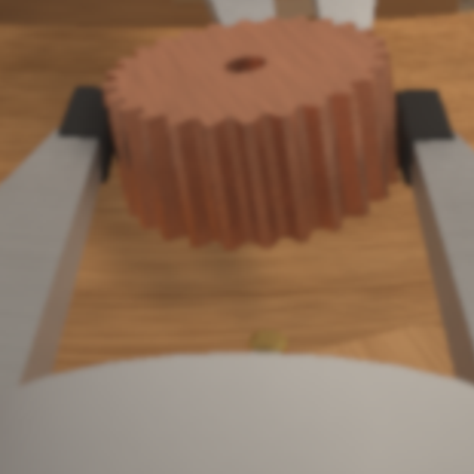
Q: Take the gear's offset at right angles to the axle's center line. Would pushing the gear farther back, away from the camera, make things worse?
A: Yes
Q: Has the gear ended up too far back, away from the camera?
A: Yes
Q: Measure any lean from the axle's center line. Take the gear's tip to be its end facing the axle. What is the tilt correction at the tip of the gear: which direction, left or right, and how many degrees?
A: Left, 8.1°
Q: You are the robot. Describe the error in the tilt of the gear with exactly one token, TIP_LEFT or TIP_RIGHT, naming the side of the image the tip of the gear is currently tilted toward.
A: TIP_RIGHT
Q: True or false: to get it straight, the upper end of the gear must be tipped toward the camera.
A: True
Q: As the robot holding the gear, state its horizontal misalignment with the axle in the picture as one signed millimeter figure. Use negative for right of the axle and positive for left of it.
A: +1 mm
